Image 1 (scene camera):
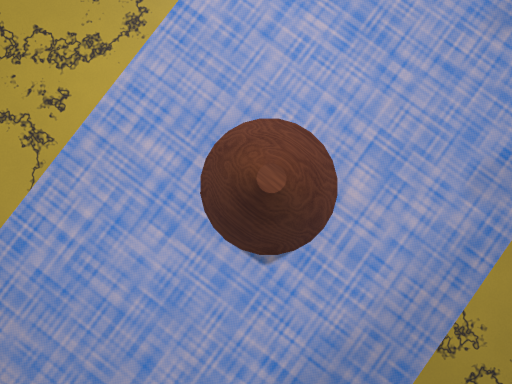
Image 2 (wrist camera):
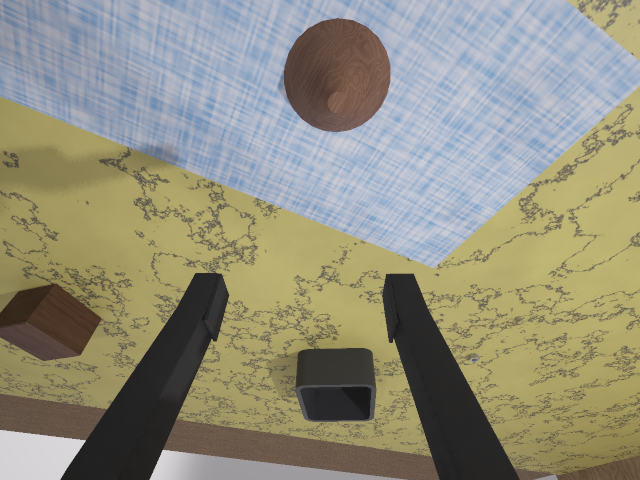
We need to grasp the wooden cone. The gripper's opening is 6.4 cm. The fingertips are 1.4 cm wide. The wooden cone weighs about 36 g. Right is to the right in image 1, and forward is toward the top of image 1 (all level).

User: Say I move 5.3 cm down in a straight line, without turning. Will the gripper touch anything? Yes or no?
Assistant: No
